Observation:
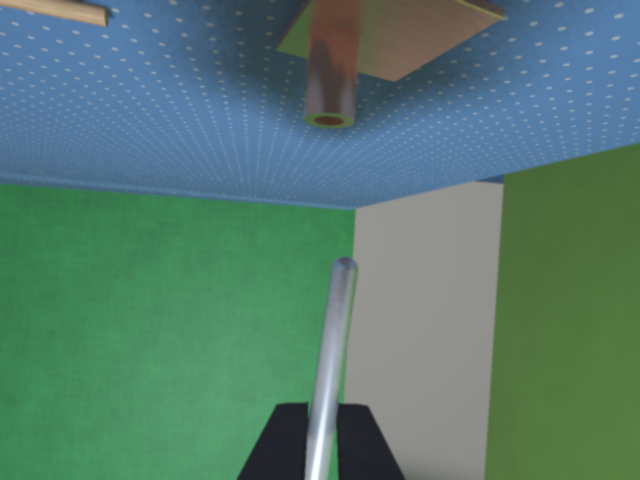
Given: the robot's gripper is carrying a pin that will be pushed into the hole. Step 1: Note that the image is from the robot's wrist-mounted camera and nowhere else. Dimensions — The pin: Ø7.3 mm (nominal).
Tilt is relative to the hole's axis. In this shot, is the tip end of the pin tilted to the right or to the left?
It's tilted to the right.
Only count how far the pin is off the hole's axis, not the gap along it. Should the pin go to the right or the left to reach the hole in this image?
The left
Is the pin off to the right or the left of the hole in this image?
The right
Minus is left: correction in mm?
-6.9 mm
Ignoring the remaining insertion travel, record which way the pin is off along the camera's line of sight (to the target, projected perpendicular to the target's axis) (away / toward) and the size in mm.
Toward, 4.3 mm
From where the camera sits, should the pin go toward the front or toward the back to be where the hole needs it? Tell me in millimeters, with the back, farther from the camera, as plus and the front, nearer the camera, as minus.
+4.3 mm
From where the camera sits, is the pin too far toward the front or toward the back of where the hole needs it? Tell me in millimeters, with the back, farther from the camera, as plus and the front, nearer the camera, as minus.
-4.3 mm
